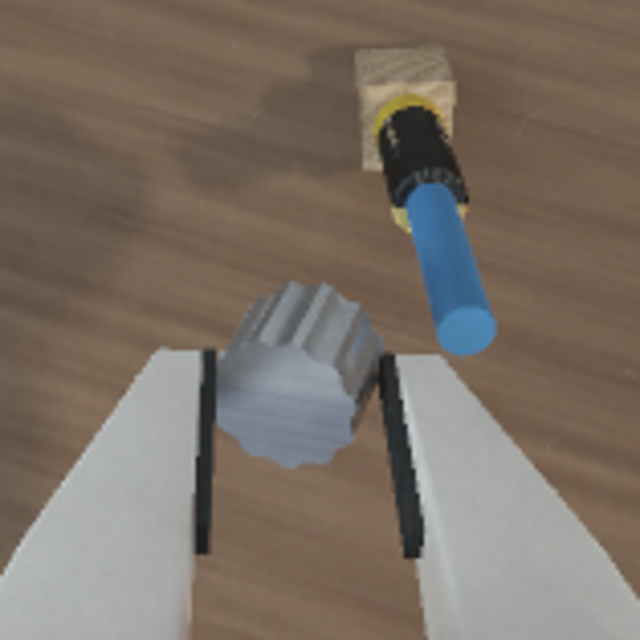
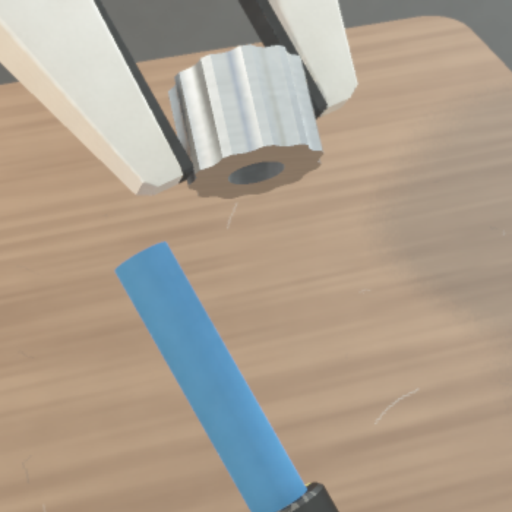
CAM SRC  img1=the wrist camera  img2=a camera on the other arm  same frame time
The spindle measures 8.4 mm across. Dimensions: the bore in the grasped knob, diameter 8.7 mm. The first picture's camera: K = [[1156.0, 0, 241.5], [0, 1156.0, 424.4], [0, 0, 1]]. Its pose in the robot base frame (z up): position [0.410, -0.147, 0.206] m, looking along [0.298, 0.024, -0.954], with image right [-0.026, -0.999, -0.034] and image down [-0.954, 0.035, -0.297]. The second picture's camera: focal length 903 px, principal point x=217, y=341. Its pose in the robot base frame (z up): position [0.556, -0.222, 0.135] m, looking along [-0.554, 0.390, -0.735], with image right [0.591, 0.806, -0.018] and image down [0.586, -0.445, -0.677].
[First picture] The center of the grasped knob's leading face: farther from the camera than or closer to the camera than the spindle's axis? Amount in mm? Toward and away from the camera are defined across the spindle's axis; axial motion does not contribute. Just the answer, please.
5 mm closer
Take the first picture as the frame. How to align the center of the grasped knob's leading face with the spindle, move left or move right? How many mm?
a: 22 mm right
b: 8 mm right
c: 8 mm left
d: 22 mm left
a
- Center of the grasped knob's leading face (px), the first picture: x=312, y=344
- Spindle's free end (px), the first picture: x=466, y=331
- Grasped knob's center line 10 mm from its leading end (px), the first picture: x=292, y=384
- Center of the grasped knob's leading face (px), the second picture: x=256, y=173
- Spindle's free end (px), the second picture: x=140, y=256
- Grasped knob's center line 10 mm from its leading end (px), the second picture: x=242, y=111
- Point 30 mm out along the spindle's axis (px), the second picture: x=36, y=74
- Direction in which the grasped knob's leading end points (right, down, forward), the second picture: [0.21, 0.97, -0.16]
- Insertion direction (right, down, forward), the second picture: [0.49, 0.87, -0.03]
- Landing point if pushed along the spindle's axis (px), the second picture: x=268, y=193
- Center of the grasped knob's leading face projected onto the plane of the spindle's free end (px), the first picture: x=311, y=330
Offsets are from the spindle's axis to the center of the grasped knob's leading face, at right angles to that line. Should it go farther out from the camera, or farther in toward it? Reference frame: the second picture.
Farther in toward the camera, 9 mm.
